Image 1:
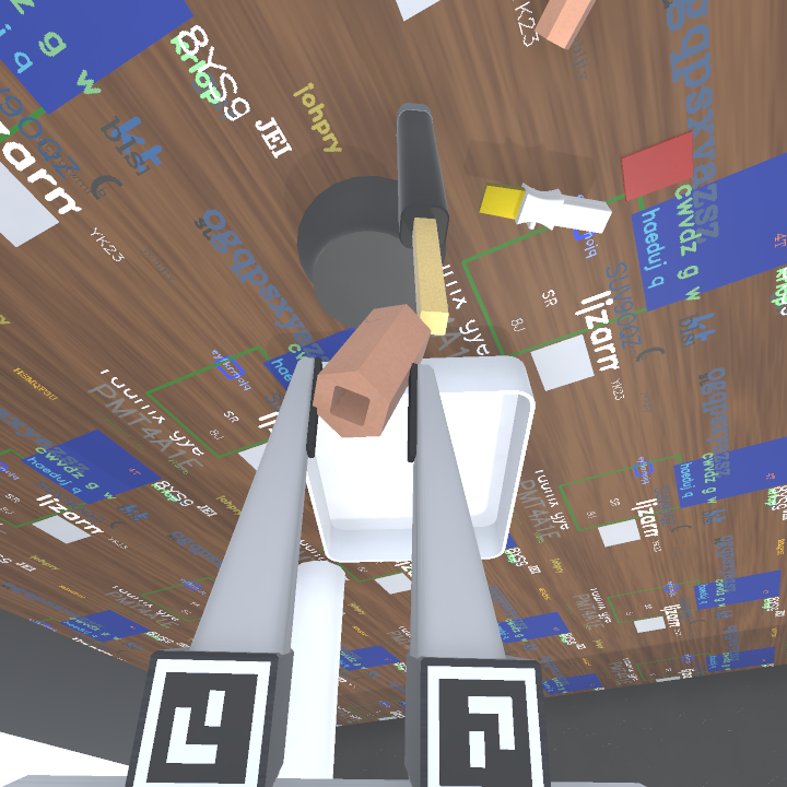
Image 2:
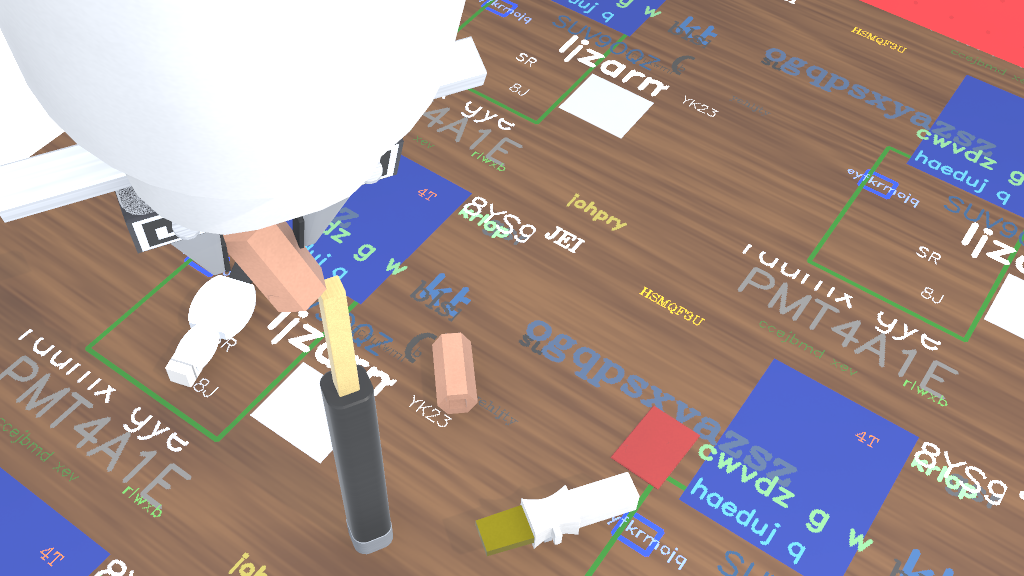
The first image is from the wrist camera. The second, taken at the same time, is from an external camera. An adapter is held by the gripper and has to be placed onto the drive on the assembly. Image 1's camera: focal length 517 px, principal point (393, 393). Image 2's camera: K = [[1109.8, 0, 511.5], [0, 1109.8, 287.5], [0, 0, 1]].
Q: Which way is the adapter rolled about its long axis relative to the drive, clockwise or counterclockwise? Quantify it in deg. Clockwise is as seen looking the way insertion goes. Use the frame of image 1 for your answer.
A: Clockwise, 8°

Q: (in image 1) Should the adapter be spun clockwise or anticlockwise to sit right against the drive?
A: anticlockwise

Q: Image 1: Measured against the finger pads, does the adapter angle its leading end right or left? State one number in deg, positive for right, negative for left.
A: +19

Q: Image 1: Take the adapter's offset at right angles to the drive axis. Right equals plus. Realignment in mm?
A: 7.9 mm

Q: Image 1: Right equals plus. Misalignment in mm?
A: -7.9 mm

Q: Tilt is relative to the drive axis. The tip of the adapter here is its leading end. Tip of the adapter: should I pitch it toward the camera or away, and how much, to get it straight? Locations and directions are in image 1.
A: Toward, 12°
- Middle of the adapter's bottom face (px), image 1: (398, 334)
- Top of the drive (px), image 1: (433, 323)
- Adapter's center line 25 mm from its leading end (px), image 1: (358, 393)
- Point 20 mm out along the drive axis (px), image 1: (438, 382)
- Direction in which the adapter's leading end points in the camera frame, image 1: [0.31, -0.53, 0.79]
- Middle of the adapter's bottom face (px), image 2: (300, 290)
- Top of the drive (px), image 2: (330, 287)
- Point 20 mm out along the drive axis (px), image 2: (322, 237)
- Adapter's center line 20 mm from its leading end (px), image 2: (262, 242)
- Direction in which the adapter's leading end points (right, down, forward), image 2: [0.32, 0.58, 0.75]
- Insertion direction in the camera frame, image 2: [-0.03, 0.61, 0.79]
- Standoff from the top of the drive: 3.8 mm
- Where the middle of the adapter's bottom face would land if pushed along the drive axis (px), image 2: (302, 299)
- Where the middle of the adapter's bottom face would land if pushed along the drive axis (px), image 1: (398, 324)

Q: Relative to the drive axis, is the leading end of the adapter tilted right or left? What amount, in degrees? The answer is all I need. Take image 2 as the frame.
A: Right, 20°

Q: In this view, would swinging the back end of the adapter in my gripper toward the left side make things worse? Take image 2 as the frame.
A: Yes

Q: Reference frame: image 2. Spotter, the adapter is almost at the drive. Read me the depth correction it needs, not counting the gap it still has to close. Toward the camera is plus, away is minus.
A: -2.2 mm

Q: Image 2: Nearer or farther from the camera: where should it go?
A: farther
